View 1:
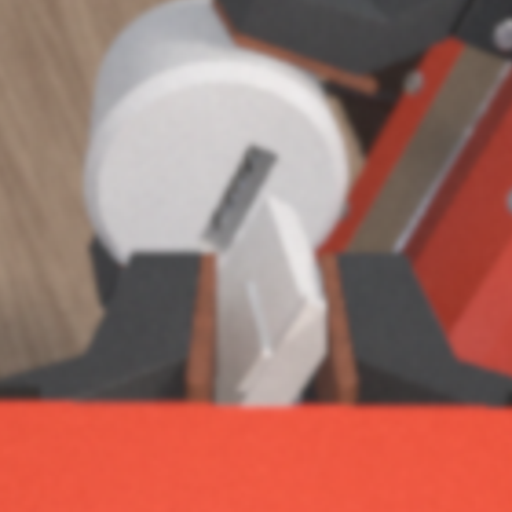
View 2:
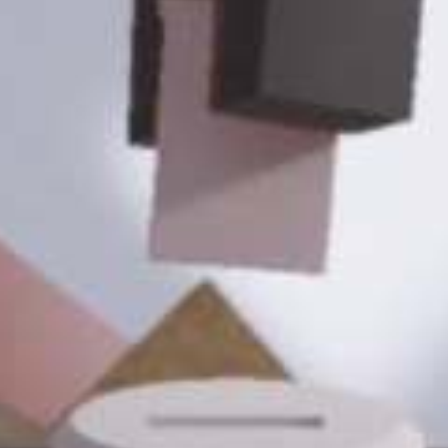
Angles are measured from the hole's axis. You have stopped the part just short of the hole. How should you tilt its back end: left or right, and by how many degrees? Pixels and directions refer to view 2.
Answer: Left, 5°
